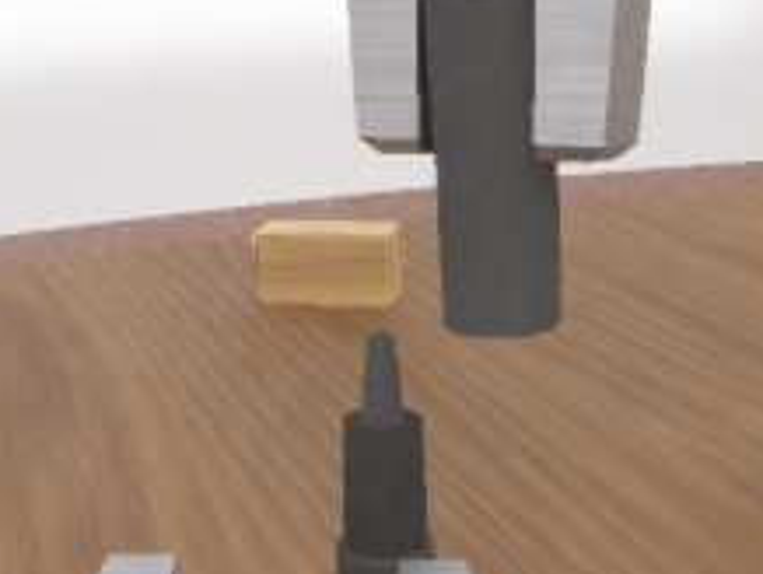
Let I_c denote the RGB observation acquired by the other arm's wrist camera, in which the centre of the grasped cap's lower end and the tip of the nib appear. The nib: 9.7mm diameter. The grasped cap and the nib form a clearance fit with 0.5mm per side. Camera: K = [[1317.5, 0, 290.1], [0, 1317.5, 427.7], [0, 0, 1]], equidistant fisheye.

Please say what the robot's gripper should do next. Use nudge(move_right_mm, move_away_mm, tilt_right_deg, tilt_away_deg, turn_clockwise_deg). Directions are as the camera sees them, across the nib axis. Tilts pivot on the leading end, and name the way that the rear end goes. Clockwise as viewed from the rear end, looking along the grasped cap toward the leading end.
nudge(-12.9, 0.4, 2, -2, 0)

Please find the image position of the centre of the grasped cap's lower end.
(502,322)

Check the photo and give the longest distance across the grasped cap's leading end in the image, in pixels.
119 px

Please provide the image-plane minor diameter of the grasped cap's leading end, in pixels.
31 px

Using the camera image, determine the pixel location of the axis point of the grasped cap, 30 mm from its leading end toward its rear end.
(490,34)

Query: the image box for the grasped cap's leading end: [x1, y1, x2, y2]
[443, 307, 562, 338]

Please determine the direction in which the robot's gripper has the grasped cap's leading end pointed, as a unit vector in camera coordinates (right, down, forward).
[0.08, 0.94, 0.33]

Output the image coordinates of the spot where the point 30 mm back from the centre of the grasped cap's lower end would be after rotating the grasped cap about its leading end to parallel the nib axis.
(499,34)

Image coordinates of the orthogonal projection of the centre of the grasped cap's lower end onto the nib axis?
(379,322)

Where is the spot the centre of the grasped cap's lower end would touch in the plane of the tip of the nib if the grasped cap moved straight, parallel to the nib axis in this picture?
(502,335)

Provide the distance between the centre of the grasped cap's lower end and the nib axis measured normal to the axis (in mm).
13 mm
